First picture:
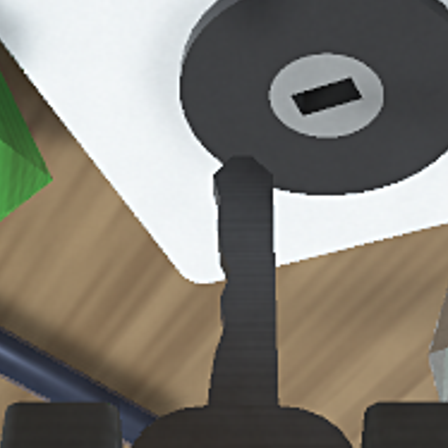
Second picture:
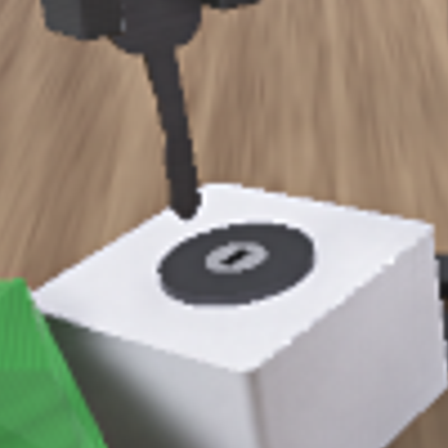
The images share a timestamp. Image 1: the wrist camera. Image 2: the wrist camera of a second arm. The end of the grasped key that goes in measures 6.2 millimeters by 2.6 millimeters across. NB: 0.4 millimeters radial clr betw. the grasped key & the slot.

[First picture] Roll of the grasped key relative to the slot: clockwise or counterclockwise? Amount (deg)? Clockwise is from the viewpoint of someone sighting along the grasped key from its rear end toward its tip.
25 degrees clockwise
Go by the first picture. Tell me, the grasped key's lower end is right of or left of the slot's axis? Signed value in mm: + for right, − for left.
-9
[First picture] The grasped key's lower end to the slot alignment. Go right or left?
Right
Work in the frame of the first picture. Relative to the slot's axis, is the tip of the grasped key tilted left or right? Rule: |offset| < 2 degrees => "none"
Left
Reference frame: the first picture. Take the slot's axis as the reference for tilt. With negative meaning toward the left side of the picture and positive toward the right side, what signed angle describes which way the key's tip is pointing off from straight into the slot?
-3°
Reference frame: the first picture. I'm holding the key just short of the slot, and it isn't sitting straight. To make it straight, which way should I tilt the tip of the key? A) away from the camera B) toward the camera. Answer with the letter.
B
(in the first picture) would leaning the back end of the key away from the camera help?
yes
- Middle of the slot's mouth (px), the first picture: (326, 96)
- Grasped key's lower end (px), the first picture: (241, 165)
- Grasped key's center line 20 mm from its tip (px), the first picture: (241, 303)
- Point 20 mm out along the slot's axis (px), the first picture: (324, 238)
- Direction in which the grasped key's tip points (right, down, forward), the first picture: [0.00, -0.72, 0.69]
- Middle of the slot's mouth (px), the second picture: (236, 257)
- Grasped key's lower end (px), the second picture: (187, 219)
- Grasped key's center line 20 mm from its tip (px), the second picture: (170, 121)
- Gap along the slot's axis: 11 mm
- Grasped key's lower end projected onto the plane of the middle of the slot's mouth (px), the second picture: (196, 270)
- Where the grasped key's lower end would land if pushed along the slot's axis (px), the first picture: (247, 89)
